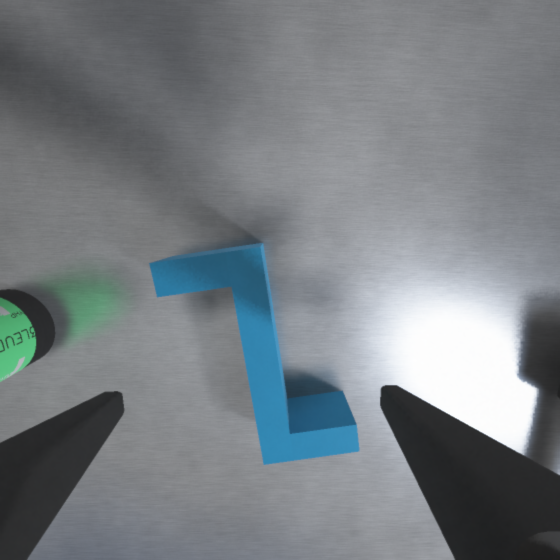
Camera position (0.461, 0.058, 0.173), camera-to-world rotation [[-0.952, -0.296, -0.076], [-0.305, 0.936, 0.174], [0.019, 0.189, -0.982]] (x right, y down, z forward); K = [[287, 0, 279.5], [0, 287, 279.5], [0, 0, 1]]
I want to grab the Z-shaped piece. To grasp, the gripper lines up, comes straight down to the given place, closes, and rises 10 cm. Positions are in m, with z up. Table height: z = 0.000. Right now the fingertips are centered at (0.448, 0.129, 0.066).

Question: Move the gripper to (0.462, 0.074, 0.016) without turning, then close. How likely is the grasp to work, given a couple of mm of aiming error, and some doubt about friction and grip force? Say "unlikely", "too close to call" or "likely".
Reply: too close to call

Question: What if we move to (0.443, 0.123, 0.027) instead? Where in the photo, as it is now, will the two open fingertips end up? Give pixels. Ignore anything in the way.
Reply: (171, 352) and (365, 348)
